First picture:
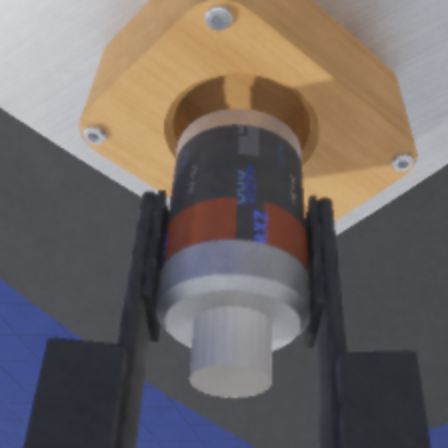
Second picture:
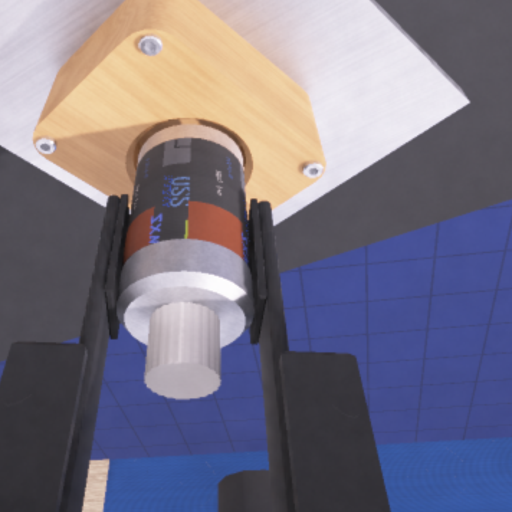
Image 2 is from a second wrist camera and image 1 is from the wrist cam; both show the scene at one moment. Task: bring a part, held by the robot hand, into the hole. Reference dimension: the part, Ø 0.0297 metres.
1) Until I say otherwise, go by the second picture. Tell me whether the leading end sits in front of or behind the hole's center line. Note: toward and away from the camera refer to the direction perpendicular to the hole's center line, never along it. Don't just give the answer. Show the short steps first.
The second picture: leading end at (190, 159), hole at (189, 166)
The first picture: leading end at (239, 149), hole at (241, 134)
Let g be the gap along the axis, d the offset away from the second picture's camera, and s the offset to the right in the second picture
s ≈ 0.4 mm
In the second picture it looks -2.1 mm out along the axis: 0.71 g + 0.71 d = -2.1
In the first picture it looks 3.8 mm out along the axis: 0.68 g - 0.73 d = 3.8
Solving: g = 1.2 mm, d = -4.1 mm
Final answer: In front
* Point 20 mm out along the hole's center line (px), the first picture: (239, 196)
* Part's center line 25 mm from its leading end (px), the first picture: (236, 230)
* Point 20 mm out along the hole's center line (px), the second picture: (187, 221)
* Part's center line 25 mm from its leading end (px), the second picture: (188, 230)
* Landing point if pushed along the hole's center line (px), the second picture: (190, 156)
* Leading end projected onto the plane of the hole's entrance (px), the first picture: (239, 146)
